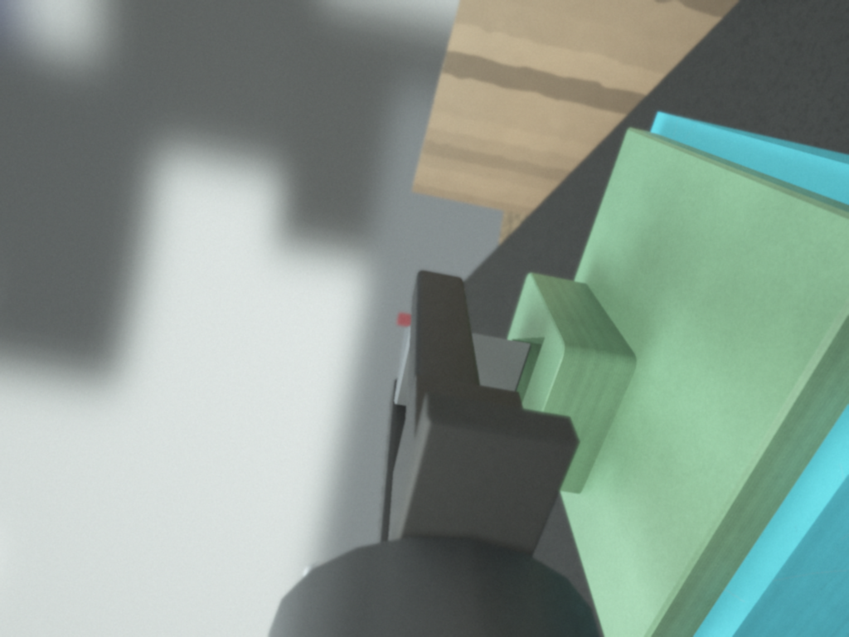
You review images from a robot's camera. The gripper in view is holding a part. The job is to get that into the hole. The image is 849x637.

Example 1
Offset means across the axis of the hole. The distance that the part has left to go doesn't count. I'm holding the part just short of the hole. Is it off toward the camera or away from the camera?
It's off toward the camera.
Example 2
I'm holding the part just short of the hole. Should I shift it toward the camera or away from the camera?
I should shift it away from the camera.
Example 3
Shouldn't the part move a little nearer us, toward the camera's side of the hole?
No
